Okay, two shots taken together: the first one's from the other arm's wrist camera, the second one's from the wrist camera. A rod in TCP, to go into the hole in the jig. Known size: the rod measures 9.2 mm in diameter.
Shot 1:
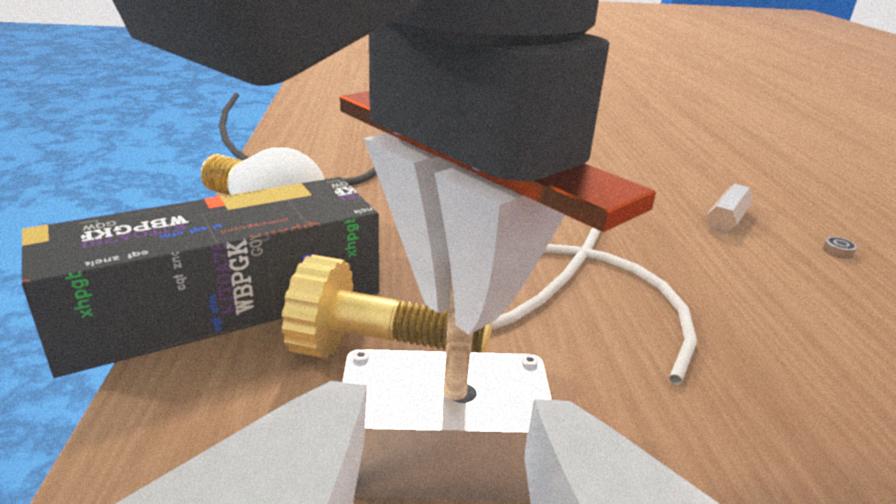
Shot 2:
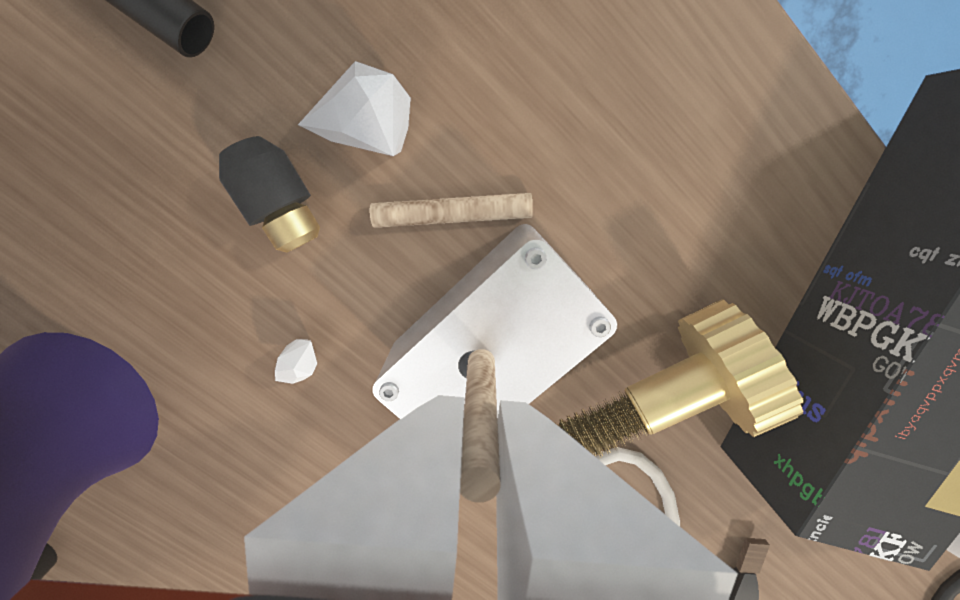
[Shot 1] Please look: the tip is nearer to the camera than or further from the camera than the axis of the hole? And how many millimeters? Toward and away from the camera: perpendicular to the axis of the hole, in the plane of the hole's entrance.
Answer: further, 0.3 mm

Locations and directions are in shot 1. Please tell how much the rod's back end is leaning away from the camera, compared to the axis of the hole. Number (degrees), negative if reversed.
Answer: 0

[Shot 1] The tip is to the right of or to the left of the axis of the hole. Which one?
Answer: left
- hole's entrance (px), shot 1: (462, 392)
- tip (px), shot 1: (454, 391)
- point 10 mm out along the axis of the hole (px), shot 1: (464, 372)
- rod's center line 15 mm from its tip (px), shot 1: (457, 360)
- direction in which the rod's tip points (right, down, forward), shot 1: [-0.06, 0.86, 0.50]
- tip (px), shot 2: (481, 361)
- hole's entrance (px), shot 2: (474, 365)
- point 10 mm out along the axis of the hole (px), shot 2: (473, 379)
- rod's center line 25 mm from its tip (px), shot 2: (480, 399)
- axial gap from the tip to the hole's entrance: 0.2 mm
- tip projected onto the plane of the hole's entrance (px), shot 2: (481, 361)
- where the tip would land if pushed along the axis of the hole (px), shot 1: (454, 391)
